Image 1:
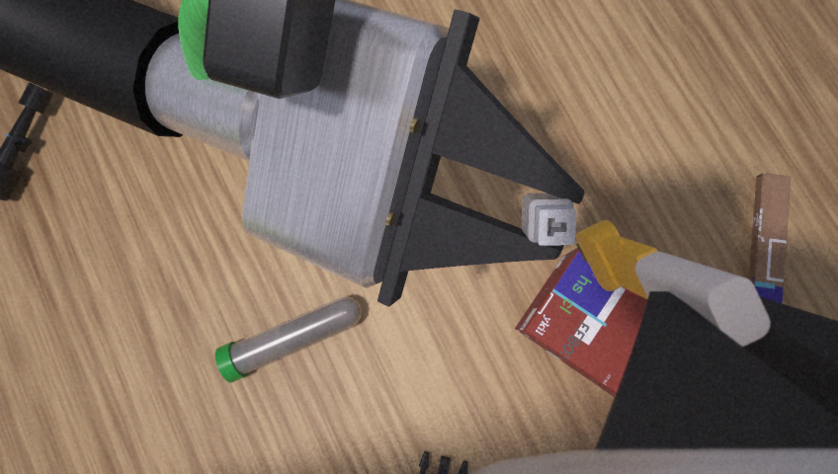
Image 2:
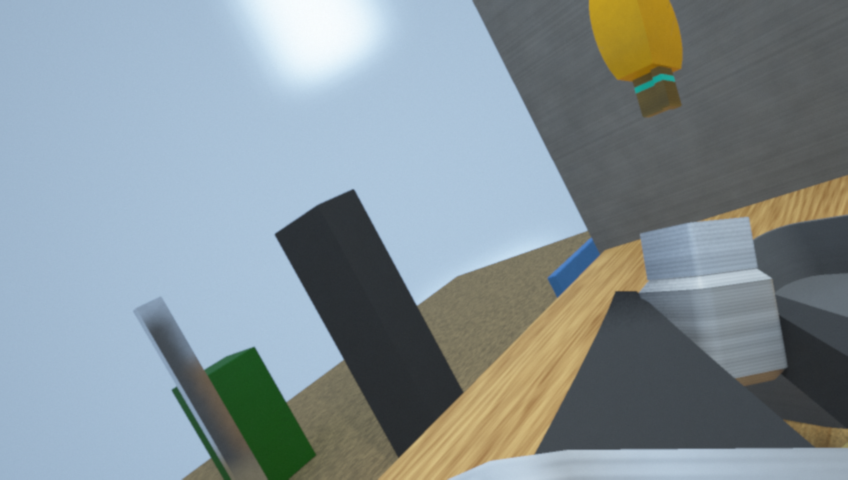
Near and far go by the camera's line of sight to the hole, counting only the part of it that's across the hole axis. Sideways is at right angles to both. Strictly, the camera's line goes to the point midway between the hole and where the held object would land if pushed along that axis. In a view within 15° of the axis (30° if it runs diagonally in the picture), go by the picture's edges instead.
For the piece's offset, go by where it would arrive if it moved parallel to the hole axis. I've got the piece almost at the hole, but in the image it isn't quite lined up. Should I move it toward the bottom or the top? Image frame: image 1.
top

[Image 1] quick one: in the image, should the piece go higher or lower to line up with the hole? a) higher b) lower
a

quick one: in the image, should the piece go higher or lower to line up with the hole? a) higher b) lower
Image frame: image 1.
a

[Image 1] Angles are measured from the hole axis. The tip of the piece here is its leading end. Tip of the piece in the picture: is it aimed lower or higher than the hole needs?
lower

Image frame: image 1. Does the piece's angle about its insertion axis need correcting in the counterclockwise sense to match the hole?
No.

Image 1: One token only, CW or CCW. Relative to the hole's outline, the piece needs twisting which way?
CW

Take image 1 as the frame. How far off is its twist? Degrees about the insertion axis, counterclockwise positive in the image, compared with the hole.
+26.8

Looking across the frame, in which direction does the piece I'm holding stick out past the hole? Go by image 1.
To the right.

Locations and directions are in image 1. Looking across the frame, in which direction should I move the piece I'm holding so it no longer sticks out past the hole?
To the left.

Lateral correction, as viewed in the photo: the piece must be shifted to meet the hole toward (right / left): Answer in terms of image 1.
Left
